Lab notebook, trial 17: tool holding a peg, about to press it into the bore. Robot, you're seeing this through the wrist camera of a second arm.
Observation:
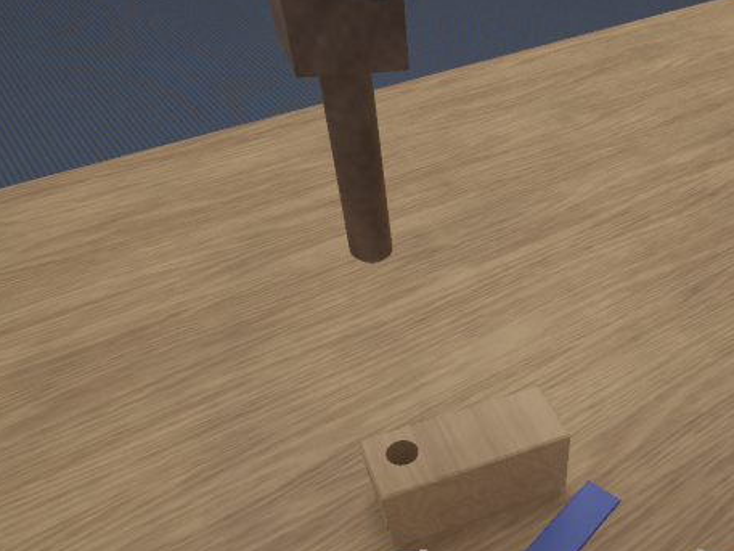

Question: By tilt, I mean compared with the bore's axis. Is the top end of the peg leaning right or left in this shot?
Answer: Right.

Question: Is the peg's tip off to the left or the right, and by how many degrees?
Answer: The left, 3°

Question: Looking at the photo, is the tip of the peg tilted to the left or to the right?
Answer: To the left.

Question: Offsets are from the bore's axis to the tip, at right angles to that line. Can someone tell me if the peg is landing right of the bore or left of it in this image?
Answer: It's landing right of it.
